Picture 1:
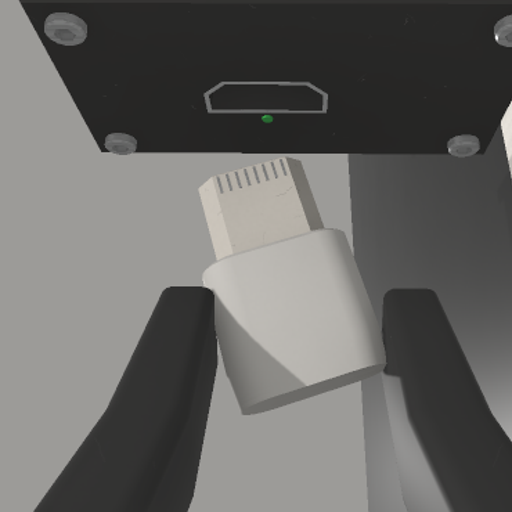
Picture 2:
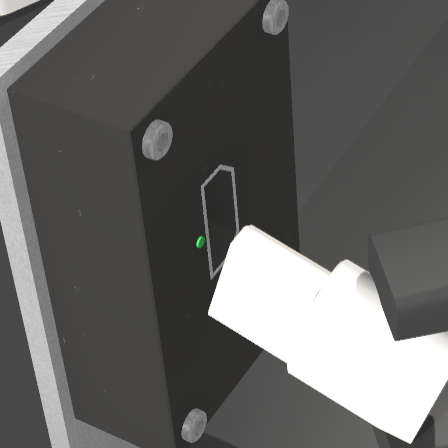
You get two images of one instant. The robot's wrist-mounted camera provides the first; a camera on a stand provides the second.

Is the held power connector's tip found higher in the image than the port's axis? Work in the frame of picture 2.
no
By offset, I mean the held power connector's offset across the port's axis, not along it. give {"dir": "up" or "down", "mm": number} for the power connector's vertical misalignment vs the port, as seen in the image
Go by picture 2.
{"dir": "down", "mm": 7.0}
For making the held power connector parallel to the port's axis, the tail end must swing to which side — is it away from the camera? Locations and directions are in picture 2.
no
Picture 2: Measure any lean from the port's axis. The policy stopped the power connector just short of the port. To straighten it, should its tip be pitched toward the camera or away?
Its tip should be pitched away from the camera.
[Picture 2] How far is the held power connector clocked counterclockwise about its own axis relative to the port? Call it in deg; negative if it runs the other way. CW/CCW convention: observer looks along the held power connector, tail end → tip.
0
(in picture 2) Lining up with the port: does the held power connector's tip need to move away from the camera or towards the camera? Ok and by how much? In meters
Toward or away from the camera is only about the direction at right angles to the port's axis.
away, 0.0105 m
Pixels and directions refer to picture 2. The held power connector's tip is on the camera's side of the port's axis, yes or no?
yes
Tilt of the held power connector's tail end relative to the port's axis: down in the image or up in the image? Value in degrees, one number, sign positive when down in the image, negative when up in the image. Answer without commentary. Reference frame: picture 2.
11
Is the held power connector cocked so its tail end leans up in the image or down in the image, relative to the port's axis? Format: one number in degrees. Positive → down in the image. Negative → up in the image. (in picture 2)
11
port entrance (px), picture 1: (266, 97)
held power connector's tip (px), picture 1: (249, 175)
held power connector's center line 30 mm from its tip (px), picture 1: (297, 329)
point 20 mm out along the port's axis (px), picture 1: (262, 201)
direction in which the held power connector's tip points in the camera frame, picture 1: [-0.29, -0.83, 0.48]
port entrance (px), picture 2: (221, 216)
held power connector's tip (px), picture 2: (230, 264)
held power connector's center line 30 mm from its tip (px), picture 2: (387, 359)
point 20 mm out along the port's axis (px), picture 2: (322, 253)
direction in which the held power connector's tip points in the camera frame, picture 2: [-0.84, -0.50, 0.19]
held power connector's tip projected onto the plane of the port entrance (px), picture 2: (182, 246)
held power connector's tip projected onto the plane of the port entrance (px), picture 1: (251, 131)
